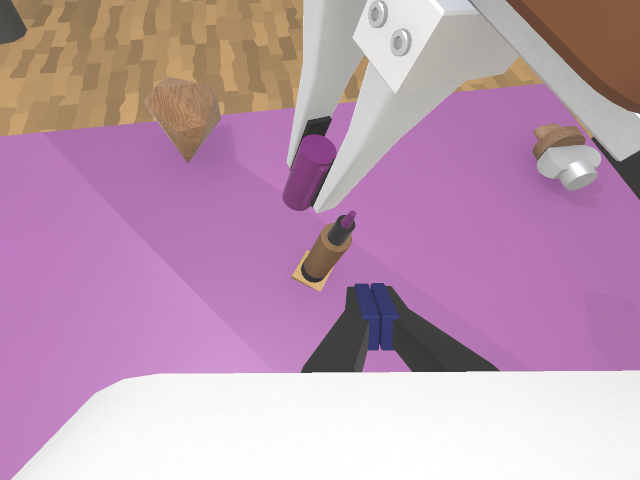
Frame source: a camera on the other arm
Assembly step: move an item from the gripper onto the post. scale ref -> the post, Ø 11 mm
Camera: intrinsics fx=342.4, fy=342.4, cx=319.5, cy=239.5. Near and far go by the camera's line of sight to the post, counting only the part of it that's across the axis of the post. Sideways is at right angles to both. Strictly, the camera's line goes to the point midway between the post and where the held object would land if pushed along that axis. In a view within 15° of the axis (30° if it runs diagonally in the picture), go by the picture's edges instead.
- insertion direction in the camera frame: [-0.24, 0.40, 0.89]
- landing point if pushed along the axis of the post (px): [296, 200]
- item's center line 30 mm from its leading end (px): [316, 155]

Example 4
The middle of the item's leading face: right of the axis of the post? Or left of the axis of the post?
left

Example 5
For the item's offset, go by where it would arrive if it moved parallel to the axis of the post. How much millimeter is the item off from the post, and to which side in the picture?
26 mm to the left

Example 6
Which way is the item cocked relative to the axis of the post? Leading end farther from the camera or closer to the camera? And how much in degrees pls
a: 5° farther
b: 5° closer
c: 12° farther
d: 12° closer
b
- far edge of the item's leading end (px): [303, 187]
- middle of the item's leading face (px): [297, 198]
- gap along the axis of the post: 2 mm
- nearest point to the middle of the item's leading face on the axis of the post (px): [354, 211]
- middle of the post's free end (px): [352, 213]
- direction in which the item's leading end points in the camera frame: [-0.30, 0.44, 0.85]
